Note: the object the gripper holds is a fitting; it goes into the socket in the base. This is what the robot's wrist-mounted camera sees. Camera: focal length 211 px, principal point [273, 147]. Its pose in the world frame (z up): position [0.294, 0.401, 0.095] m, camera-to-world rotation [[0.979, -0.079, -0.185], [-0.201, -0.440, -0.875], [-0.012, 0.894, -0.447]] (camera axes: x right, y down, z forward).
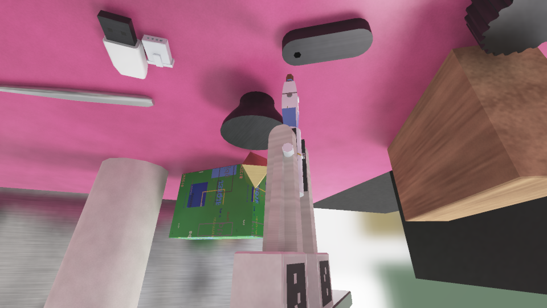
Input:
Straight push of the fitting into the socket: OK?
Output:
Not yet. Tilt the fitting's rear end 4 degrees farther from the camera, pivoting on its tip. Move the fitting 4.2 mm right and 2.1 mm closer to the camera. Then push it straight in.
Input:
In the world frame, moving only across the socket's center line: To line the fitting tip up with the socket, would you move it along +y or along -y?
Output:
+y
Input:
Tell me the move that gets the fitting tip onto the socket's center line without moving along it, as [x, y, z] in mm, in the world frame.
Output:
[4.4, 1.8, 0.0]
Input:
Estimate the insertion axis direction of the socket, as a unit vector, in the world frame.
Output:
[0.00, 0.00, -1.00]
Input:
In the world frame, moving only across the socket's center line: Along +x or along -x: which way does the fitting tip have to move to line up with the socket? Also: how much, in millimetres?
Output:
+x, 4.4 mm
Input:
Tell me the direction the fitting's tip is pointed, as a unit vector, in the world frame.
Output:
[0.00, -0.07, -1.00]
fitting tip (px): [289, 76]
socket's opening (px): [297, 55]
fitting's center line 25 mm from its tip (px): [290, 117]
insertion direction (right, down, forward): [0.01, -0.89, 0.45]
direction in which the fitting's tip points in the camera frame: [0.02, -0.86, 0.51]
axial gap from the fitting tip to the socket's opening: 11.6 mm
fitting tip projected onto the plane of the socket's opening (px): [289, 59]
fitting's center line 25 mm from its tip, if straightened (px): [291, 119]
